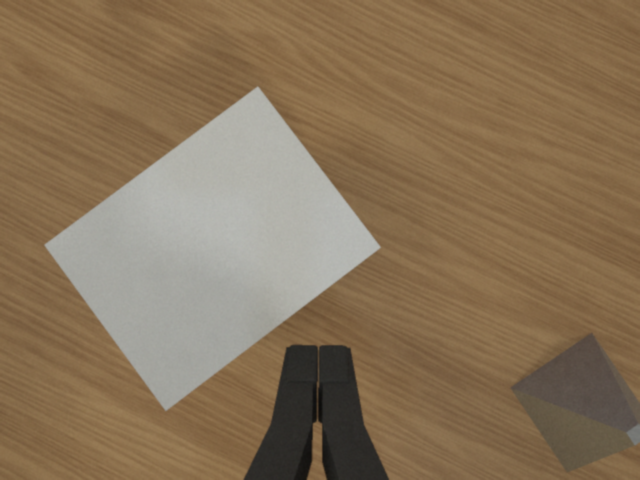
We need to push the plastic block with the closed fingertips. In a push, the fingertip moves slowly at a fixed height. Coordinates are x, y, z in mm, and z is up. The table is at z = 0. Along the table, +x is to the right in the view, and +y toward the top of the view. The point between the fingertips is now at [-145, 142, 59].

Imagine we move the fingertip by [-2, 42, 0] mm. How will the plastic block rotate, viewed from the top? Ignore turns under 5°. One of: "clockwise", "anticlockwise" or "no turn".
anticlockwise
